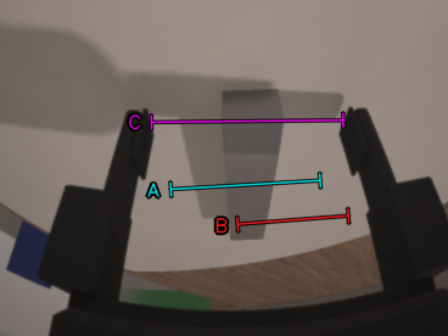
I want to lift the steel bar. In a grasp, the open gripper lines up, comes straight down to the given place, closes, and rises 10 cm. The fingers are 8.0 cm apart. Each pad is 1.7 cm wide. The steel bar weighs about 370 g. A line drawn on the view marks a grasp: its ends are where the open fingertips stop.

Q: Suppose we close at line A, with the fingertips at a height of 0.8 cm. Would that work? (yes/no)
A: yes
